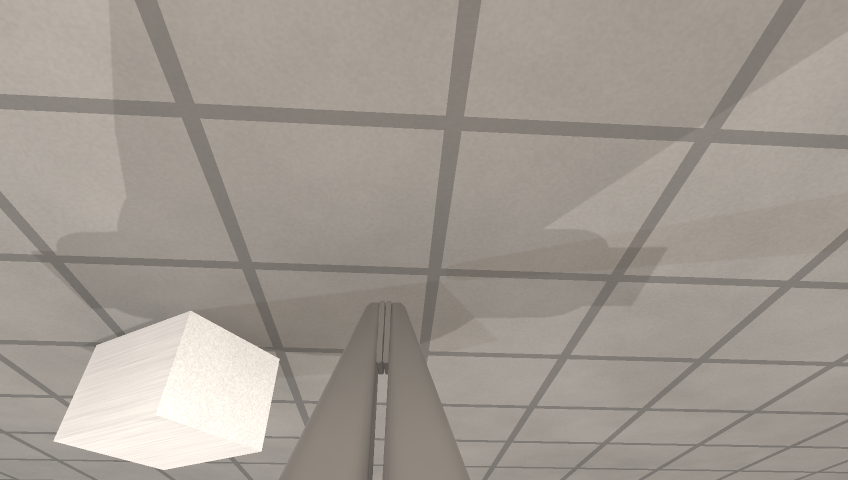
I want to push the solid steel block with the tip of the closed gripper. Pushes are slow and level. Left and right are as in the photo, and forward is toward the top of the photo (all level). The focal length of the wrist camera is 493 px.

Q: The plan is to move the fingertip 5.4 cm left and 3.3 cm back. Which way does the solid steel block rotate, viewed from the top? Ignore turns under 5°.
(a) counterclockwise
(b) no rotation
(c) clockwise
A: b
